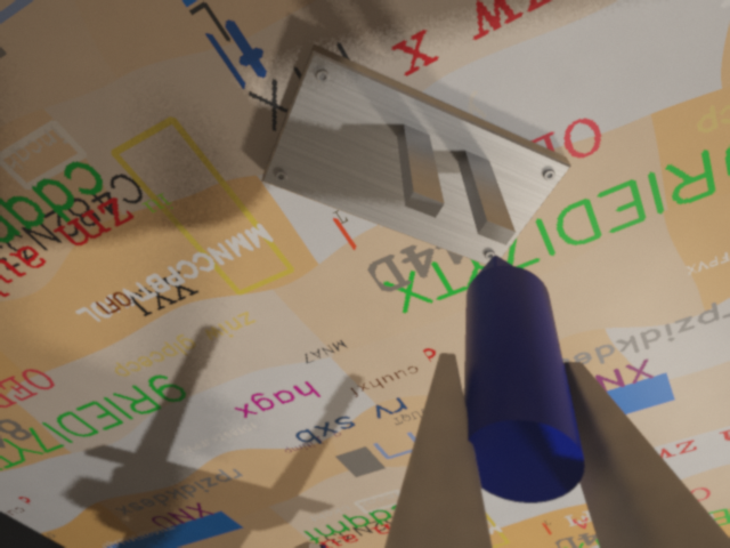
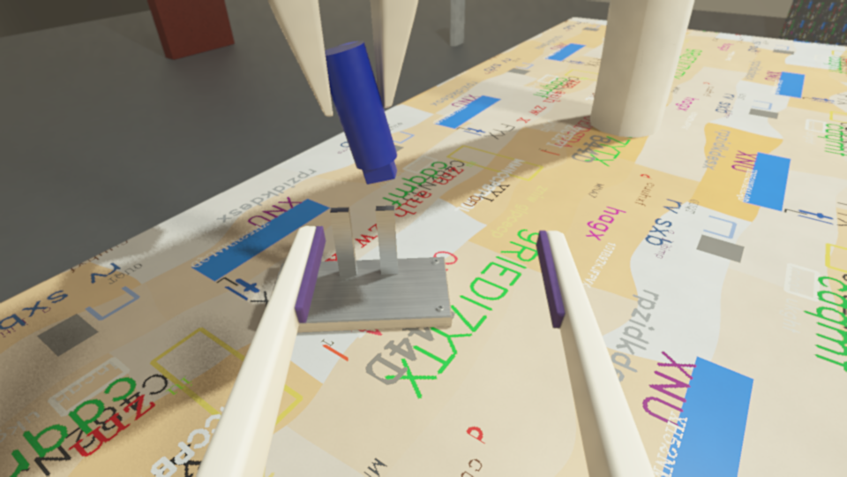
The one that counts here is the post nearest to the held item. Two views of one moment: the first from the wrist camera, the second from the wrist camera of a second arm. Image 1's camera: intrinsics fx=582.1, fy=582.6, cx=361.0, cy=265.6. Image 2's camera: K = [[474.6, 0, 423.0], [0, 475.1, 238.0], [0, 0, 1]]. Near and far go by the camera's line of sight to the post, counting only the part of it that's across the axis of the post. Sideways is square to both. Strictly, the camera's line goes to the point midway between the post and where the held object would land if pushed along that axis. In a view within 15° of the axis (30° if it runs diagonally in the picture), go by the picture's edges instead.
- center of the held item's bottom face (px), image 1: [505, 281]
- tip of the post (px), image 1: [496, 233]
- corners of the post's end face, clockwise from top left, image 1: [487, 220], [515, 232], [506, 245], [477, 234]
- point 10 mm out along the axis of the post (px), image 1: [503, 255]
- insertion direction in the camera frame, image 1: [-0.01, -0.62, 0.78]
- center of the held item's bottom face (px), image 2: [382, 177]
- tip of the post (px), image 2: [384, 208]
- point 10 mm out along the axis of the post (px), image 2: [383, 190]
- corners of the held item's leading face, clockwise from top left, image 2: [369, 176], [397, 170], [395, 179], [366, 185]
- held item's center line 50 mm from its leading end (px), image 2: [348, 72]
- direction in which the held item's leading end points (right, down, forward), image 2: [0.24, 0.82, 0.52]
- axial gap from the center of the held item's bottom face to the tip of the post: 19 mm
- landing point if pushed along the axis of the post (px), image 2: [384, 210]
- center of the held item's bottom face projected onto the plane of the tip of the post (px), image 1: [492, 239]

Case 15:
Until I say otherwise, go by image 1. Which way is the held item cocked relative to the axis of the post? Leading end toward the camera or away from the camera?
away

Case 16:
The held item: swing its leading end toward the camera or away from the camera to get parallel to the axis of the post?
toward

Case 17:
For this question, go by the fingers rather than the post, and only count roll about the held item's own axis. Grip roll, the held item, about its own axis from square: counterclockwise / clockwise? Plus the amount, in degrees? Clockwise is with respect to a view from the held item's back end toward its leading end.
clockwise, 25 degrees

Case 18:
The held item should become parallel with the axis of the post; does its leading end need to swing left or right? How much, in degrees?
left, 6 degrees

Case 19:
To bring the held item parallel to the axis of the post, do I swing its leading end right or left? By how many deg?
left, 6 degrees

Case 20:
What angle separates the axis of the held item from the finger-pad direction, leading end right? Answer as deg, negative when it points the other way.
11

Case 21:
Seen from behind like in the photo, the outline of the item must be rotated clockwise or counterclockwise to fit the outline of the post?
counterclockwise

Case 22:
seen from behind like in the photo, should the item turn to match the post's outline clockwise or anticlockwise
anticlockwise

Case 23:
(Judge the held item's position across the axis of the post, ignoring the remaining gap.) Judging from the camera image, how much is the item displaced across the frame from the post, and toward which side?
2 mm toward the left

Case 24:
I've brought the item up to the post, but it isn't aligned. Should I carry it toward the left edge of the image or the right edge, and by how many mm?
The right edge, 2 mm

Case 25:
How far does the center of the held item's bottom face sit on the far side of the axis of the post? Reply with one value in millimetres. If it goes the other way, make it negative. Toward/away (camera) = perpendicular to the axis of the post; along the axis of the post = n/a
1

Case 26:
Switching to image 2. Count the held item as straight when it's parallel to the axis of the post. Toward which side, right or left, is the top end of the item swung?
left

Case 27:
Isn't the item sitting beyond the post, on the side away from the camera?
No

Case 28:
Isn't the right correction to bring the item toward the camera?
No
